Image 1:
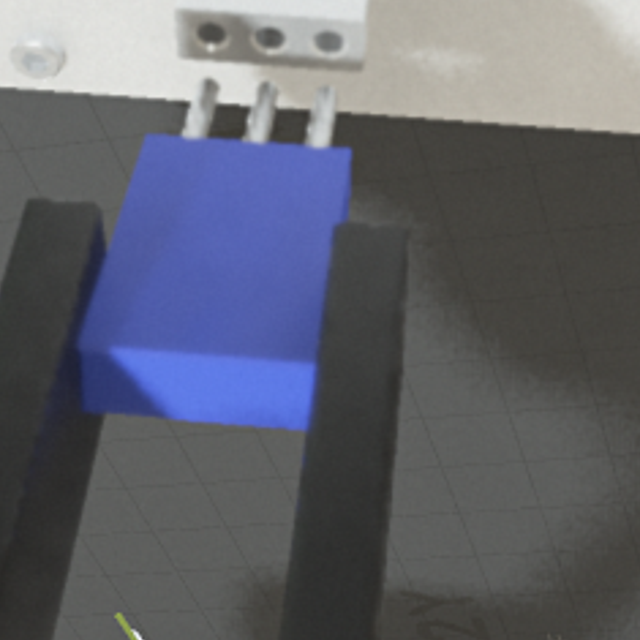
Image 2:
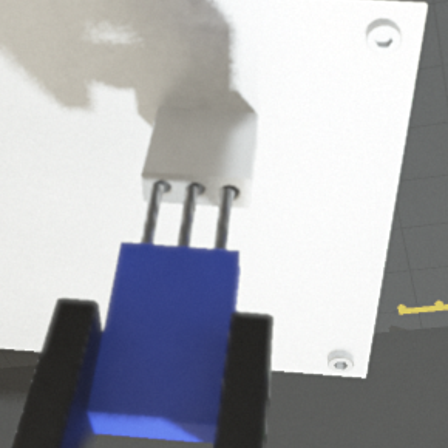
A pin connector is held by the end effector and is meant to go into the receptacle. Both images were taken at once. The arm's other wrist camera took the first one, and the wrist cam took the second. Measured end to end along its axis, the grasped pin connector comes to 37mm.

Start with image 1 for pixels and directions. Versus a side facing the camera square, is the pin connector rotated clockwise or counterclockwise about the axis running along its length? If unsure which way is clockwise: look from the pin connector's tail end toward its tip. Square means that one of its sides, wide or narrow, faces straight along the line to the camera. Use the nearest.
counterclockwise
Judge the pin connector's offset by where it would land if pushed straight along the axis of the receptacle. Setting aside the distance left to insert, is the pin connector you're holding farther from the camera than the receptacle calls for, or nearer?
Farther
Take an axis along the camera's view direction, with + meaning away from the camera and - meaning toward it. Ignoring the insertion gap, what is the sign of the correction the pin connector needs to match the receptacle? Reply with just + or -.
-
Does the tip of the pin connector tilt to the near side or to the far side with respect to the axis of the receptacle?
far side
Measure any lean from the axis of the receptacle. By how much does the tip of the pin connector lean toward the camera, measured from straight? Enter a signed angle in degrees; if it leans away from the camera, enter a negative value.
-11°
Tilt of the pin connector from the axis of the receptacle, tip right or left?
right
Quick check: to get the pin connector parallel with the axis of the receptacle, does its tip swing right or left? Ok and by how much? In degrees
left, 2°
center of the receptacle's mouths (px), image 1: (269, 40)
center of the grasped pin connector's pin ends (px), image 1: (267, 91)
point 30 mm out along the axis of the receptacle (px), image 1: (218, 321)
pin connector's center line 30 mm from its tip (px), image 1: (212, 325)
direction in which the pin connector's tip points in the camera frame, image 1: [0.09, -0.53, 0.84]
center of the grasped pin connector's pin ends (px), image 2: (191, 189)
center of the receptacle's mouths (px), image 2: (196, 190)
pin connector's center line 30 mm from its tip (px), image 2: (163, 380)
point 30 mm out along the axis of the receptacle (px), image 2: (166, 349)
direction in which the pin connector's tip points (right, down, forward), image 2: [0.09, -0.82, 0.57]
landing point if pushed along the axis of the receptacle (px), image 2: (194, 175)
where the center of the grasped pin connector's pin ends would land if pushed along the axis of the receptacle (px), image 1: (272, 65)
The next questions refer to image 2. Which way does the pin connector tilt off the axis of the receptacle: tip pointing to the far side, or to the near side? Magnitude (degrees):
near side, 11°
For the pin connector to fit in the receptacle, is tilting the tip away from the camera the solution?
Yes
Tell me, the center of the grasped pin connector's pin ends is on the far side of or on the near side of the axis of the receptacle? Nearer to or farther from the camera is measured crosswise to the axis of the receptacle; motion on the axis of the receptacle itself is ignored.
near side
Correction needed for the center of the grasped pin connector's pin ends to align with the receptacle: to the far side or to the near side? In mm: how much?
far side, 2.9 mm
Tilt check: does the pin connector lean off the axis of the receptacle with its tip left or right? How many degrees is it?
left, 2°
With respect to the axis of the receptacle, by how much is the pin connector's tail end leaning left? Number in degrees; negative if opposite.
-2
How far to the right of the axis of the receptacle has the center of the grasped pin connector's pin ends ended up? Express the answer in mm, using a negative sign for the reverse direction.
-0.6
